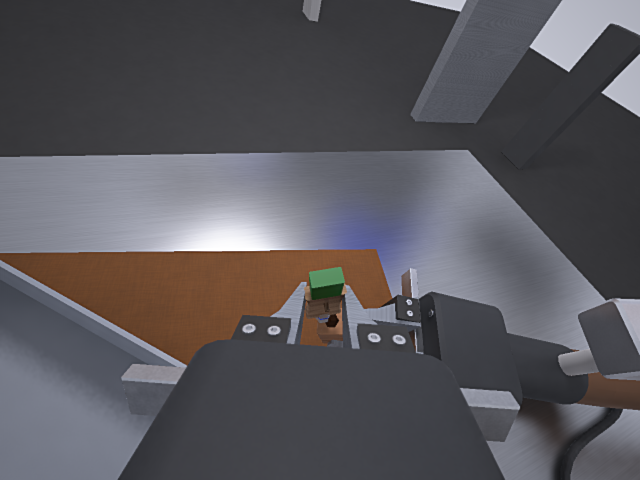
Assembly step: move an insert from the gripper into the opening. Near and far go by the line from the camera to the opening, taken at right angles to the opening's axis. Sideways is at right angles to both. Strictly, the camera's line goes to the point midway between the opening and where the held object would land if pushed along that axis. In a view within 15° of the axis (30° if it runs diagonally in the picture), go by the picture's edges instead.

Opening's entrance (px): (331, 320)
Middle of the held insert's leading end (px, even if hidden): (322, 316)
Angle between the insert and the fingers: 52°
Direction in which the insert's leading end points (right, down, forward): [-0.04, 0.51, 0.86]
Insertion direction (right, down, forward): [0.15, 0.55, 0.82]
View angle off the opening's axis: 19°
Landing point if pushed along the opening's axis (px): (323, 319)
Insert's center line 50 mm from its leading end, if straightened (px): (305, 281)
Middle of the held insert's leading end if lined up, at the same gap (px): (330, 317)
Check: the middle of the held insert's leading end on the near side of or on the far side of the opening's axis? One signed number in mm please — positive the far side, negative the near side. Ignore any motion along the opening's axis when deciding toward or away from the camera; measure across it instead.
2.6
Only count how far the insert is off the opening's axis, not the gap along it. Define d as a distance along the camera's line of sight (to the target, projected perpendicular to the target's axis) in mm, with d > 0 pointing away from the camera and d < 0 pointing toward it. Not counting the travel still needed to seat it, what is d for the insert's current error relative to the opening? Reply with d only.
2.6
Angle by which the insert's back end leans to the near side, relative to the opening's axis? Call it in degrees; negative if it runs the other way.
7
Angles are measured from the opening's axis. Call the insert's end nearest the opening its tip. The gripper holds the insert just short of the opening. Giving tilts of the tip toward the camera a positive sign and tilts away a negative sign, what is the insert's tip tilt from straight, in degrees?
-7°
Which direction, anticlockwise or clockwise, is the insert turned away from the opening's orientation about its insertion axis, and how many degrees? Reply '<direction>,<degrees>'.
anticlockwise,15
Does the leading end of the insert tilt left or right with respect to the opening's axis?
Left
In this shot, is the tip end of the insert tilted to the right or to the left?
It's tilted to the left.
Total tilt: 11°
